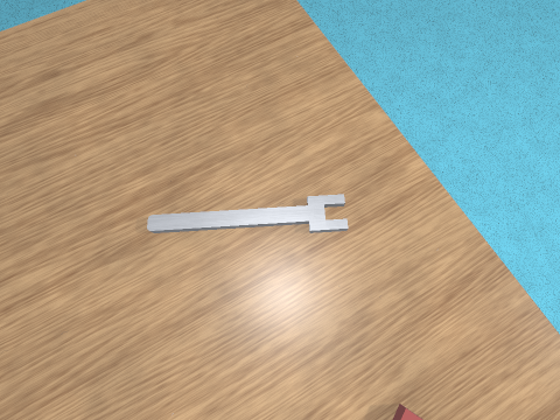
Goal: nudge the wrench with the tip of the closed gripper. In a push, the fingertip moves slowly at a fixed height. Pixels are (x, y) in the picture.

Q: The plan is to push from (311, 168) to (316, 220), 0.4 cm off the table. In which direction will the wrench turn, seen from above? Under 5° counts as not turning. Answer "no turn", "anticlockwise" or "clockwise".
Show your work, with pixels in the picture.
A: In the picture, it goes mostly down.
The center of mass is at (257, 217).
The push's line passes right of the center of mass.
Pushing down, right of the center of mass, turns it clockwise.
Answer: clockwise
